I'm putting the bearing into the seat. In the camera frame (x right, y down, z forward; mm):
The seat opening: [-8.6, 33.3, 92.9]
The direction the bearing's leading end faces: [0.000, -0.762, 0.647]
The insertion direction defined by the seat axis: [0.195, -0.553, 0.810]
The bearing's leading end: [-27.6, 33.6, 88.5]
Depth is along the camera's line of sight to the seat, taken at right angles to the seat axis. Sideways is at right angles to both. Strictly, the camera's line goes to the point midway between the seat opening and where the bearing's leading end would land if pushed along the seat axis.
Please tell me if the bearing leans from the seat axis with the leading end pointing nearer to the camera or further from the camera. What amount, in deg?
11° nearer
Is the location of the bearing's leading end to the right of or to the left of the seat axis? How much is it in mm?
17.6 mm left
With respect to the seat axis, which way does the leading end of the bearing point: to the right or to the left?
left
